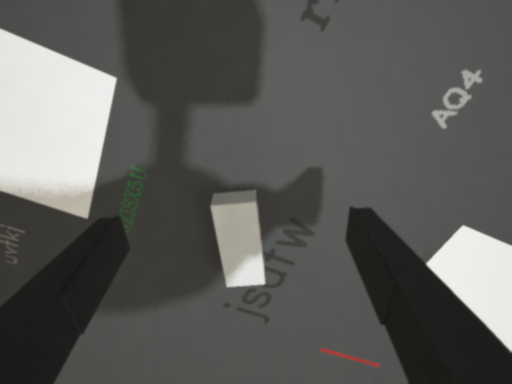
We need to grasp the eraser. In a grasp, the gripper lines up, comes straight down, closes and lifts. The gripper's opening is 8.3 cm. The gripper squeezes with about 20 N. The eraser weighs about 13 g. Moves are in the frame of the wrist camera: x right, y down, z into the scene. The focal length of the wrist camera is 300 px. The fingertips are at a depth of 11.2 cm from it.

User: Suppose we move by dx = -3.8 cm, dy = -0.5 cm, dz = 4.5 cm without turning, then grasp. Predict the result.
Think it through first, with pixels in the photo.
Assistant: Open fingertips: (89, 211) and (247, 205)
Their height above the table: 0.8 cm
Way in: a finger hits the eraser at (250, 222).
Answer: A finger hits the eraser on the way in.

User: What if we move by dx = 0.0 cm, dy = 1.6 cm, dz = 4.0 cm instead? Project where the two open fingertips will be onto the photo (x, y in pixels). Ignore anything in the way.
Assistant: (160, 252) and (322, 246)

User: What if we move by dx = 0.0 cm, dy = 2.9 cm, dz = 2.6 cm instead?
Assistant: (150, 286) and (329, 280)
